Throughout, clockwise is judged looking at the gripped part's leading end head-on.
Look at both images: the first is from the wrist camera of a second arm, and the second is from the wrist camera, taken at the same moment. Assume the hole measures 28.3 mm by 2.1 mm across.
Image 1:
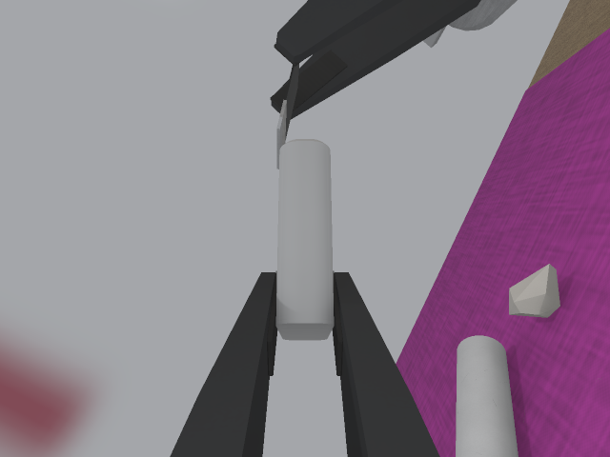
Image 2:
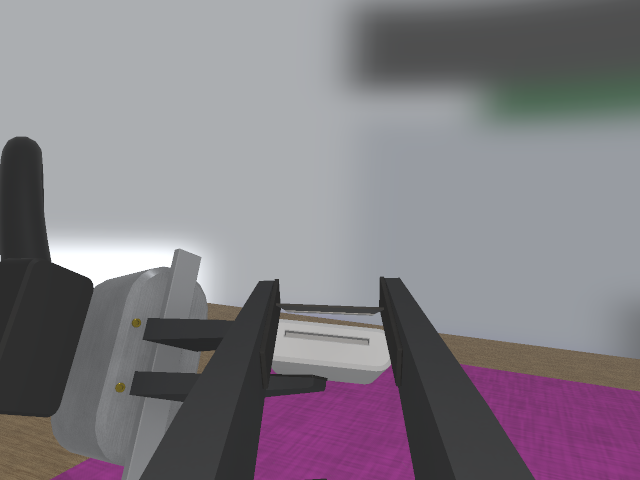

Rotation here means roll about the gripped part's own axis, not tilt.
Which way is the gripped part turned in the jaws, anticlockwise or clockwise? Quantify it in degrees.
3° anticlockwise
